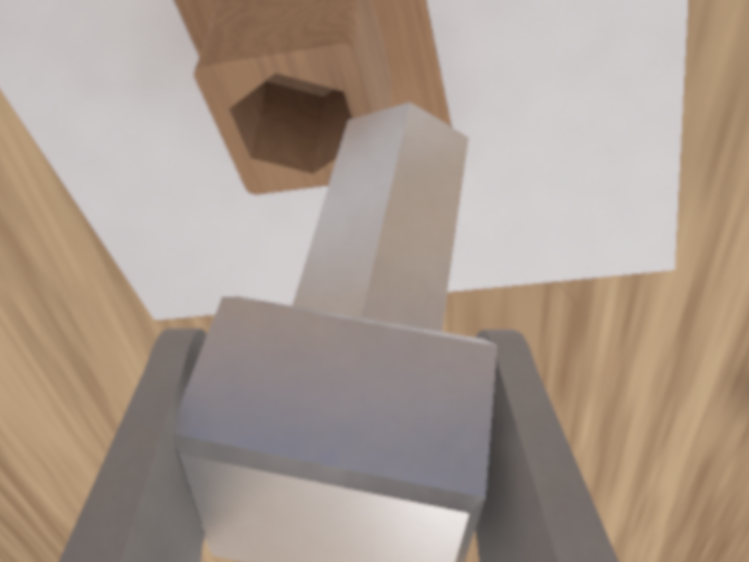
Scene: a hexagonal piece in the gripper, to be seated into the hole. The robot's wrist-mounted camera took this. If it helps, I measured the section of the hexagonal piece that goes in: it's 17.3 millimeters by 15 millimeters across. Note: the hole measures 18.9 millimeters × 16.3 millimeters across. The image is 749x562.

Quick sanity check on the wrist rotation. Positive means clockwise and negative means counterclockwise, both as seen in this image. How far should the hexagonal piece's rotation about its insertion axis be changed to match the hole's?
-14°
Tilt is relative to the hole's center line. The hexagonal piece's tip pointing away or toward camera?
toward
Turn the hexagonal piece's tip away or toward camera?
away
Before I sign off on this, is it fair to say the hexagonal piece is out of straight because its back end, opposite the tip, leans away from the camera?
Yes
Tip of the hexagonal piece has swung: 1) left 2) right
2
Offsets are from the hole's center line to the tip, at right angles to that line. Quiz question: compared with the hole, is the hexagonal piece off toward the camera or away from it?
Toward it
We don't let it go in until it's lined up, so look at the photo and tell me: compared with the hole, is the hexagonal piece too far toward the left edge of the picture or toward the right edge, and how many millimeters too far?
Toward the right edge, 15.0 mm
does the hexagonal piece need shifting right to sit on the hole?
no
